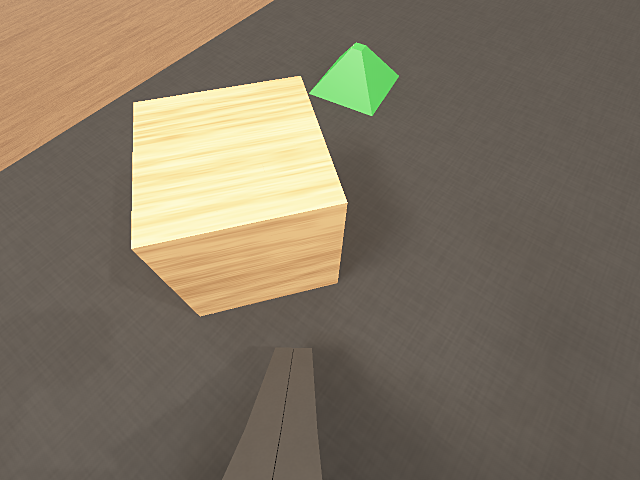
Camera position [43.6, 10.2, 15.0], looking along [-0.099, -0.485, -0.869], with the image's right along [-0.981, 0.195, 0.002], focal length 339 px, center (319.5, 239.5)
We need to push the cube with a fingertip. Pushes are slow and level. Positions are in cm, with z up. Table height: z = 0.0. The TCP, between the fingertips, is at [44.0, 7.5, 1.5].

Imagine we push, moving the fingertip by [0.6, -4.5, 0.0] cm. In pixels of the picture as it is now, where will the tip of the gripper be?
[265, 258]

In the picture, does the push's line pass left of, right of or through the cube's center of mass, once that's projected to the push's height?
Through it

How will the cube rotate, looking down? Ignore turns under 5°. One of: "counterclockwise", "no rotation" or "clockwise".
no rotation

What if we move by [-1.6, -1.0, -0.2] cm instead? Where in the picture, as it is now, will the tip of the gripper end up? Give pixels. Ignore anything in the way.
[329, 325]
